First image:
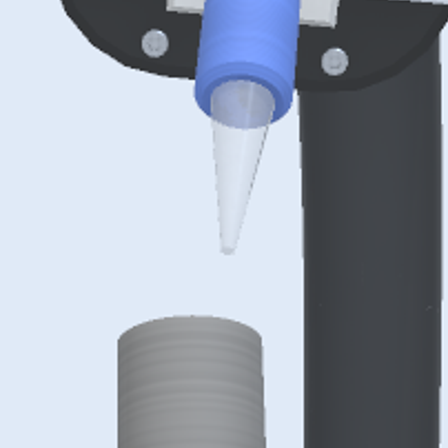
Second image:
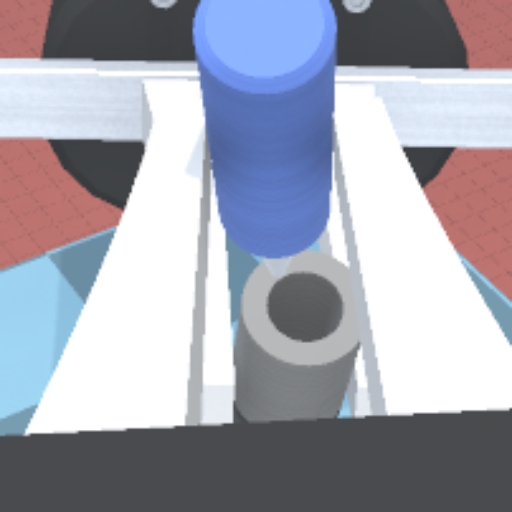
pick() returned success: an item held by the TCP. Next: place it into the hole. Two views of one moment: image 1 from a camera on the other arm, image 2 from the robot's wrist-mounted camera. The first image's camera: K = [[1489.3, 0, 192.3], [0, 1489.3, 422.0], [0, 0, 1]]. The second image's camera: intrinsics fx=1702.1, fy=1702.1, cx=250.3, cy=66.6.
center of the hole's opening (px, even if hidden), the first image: [189, 344]
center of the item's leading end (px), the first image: [227, 250]
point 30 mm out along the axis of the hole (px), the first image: [184, 95]
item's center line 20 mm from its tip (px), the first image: [242, 108]
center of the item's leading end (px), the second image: [278, 271]
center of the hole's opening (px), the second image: [305, 306]
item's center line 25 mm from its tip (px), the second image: [273, 193]
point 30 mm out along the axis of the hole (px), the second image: [335, 179]
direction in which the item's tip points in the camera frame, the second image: [0.03, 0.42, 0.91]
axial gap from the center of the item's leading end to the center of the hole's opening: 11 mm
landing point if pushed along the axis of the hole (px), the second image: [269, 316]
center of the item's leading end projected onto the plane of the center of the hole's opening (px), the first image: [230, 348]
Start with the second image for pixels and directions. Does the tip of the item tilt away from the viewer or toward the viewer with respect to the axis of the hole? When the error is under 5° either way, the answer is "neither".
away
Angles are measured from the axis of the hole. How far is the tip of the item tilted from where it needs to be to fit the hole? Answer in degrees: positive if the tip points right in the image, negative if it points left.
+4°
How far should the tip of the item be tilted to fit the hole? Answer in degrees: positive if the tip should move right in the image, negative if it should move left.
-4°
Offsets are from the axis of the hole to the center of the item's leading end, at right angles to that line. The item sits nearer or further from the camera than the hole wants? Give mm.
Nearer, 2 mm.
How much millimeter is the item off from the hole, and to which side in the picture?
4 mm to the left
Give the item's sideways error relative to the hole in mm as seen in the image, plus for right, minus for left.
-4 mm
